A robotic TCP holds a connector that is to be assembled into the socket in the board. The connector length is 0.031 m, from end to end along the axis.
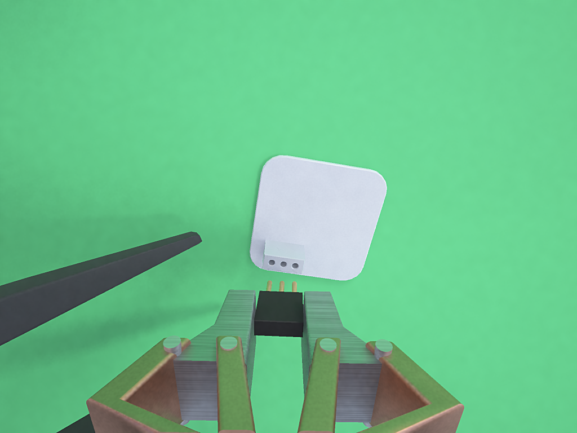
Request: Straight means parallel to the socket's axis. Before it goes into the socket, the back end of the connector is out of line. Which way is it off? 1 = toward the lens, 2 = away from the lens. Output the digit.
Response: 1
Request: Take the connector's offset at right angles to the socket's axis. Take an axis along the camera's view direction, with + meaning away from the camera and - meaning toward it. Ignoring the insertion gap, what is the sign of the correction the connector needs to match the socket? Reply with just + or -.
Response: -
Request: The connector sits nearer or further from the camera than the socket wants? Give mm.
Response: Further, 3.1 mm.
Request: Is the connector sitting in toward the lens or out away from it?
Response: out
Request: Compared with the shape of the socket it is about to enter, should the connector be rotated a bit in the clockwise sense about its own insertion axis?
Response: Yes
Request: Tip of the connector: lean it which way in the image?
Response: Left
